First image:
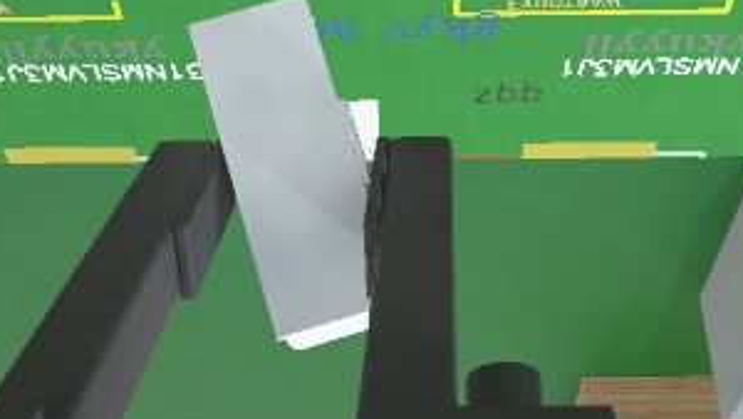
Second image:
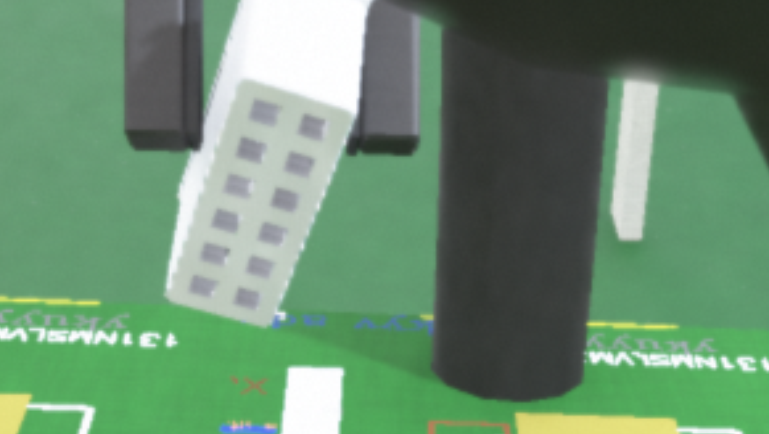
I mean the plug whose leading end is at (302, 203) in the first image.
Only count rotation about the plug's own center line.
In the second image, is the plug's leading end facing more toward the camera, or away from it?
Toward

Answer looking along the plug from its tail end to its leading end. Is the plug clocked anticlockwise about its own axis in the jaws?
Yes

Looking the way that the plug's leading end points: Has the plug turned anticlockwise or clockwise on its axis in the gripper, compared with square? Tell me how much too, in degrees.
Anticlockwise, 17 degrees

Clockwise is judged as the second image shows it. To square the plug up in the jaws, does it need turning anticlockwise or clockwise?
Anticlockwise
